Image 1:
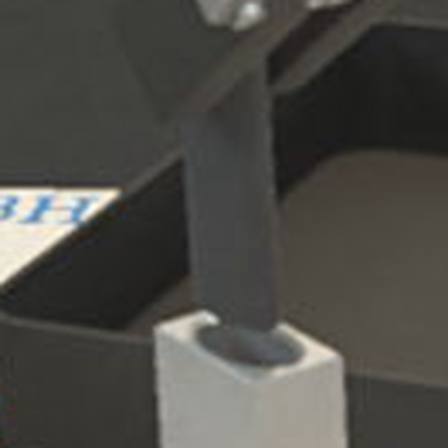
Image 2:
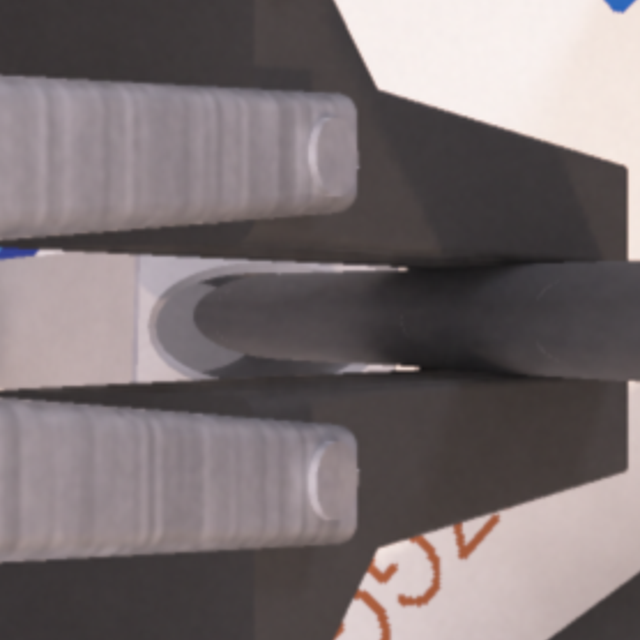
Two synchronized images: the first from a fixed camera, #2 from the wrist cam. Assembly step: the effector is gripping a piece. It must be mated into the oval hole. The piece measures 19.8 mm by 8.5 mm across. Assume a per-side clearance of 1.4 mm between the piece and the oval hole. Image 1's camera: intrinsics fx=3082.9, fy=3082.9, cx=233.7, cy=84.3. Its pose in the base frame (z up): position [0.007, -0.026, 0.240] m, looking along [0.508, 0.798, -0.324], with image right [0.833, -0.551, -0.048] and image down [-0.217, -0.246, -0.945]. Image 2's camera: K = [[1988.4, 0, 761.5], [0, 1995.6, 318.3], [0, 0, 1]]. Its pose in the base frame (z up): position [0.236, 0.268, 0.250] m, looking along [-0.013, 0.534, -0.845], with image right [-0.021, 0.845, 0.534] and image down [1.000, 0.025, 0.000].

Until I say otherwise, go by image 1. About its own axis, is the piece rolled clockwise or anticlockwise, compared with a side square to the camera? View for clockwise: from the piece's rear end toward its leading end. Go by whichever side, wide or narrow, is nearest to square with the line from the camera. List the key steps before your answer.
Across its leading end, its midline runs from (218,320) to (255,308)
Square to the camera, that would run from (214,315) to (260,313)
So it's rolled about 34° anticlockwise
Final answer: anticlockwise
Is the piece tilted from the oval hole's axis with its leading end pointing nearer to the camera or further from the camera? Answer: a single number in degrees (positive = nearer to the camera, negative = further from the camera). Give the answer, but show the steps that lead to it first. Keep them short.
If it were straight, the piece would be seen about 67° from end-on
It's seen about 68° from end-on
Its rear end leans 68 - 67 = 1° further from the camera, so its leading end points nearer to the camera
Final answer: 1
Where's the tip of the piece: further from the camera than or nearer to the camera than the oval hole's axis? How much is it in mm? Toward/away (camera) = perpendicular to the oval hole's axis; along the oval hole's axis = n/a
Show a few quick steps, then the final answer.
Image 1: leading end at (237,314), oval hole at (246,340)
Image 2: leading end at (289,316), oval hole at (271,328)
Let g be the gap along the axis, d the offset away from image 1's camera, and s the offset to the right in image 1
s ≈ -1.2 mm
In image 1 it looks 3.9 mm out along the axis: 0.92 g + 0.4 d = 3.9
In image 2 it looks 1.7 mm out along the axis: 0.32 g + 0.8 d - 0.52 s = 1.7
Solving: g = 4.4 mm, d = -0.4 mm
Final answer: nearer, 0.4 mm
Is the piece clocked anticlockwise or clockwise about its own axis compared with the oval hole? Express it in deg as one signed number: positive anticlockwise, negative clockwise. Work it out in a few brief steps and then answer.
Across its leading end, its midline runs from (218,320) to (255,308)
Matched to the oval hole, that would run from (218,320) to (256,308)
So it's rolled about 1° anticlockwise
Final answer: 1
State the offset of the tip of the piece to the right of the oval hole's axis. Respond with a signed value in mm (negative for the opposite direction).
-1.2
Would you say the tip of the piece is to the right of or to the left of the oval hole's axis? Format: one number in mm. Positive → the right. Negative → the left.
-1.2
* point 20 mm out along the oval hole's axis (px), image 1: (240,216)
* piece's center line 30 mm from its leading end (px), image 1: (225,124)
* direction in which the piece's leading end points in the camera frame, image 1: [0.06, 0.95, 0.30]
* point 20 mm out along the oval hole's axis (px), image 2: (341,329)
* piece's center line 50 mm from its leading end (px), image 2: (518,319)
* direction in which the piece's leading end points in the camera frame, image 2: [-0.56, -0.01, 0.83]
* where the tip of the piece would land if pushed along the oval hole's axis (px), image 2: (274,316)
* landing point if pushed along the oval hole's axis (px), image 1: (238,341)
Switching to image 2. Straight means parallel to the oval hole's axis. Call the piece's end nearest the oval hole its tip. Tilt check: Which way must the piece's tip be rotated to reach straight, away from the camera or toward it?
The tip must be rotated 2° away from the camera.
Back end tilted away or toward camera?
away
